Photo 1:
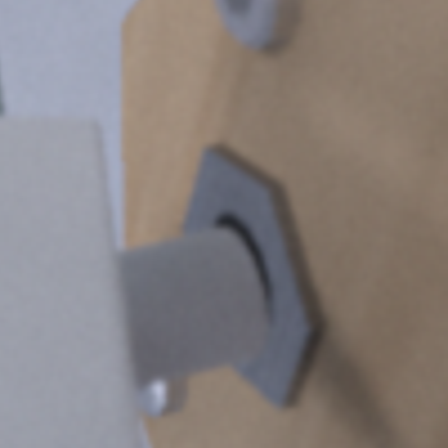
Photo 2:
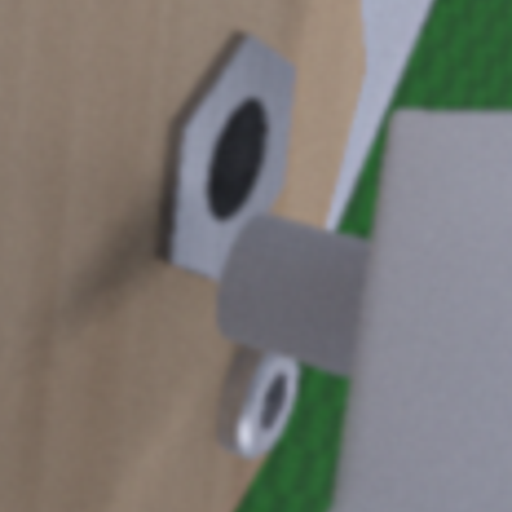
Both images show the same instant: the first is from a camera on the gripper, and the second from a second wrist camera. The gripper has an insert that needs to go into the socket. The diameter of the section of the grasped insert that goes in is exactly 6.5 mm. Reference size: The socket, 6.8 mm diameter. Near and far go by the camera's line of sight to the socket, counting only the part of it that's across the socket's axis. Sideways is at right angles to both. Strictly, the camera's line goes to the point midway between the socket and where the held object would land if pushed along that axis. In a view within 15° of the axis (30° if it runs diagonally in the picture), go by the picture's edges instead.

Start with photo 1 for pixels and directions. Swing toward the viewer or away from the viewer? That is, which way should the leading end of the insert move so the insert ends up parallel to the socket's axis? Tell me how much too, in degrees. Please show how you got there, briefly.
Leading end at x=236, y=292
10 mm back along its center line: x=57, y=335
If it were straight, that would be at x=57, y=335
The difference has a component of 0.0 px toward the viewer
At about 6.47 px/mm, that's 0.0 / 6.47 = 0.0 mm
Its rear end leans asin(0.0 / 10) = 0° that way
Answer: 0°
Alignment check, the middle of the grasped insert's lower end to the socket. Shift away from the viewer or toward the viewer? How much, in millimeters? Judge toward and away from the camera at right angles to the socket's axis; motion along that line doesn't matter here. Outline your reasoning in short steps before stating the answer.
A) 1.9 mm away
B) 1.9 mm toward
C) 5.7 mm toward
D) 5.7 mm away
Photo 1: leading end at x=236, y=292, socket at x=240, y=274
Photo 2: leading end at x=247, y=275, socket at x=238, y=159
Let g be the gap along the axis, d the offset away from photo 1's camera, and s the offset downward in photo 1
s ≈ 0.8 mm
In photo 1 it looks 0.5 mm out along the axis: 0.91 g + 0.42 d = 0.5
In photo 2 it looks 5.5 mm across the axis (down is positive): -0.99 d - 0.14 s = 5.5
Solving: g = 3.2 mm, d = -5.7 mm
Answer: D
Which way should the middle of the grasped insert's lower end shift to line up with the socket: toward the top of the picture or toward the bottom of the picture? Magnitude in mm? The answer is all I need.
Up, 0.8 mm
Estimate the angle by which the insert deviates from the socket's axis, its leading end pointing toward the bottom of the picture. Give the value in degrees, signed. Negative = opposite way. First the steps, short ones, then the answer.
Leading end at x=236, y=292
10 mm back along its center line: x=57, y=335
If it were straight, that would be at x=57, y=335
The difference has a component of 0.0 px toward the bottom of the picture
At about 21.61 px/mm, that's 0.0 / 21.61 = 0.0 mm
Its rear end leans asin(0.0 / 10) = 0° that way
Answer: 0
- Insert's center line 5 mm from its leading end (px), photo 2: x=333, y=300
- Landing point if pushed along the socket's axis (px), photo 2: x=195, y=260
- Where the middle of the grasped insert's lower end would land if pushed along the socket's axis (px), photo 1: x=289, y=279
